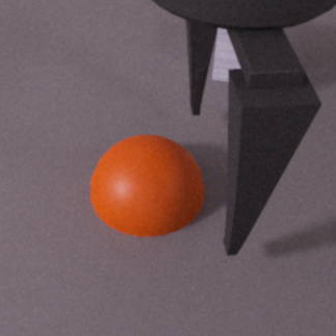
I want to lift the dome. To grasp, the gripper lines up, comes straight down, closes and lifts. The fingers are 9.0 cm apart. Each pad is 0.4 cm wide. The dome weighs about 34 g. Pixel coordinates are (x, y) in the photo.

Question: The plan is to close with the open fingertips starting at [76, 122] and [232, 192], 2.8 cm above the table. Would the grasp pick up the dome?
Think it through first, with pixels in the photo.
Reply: Way in: clear.
The fingers overlap it by 0.3 cm from their tips.
They meet a corner or a slope.
That's too steep for friction to hold.
Answer: No
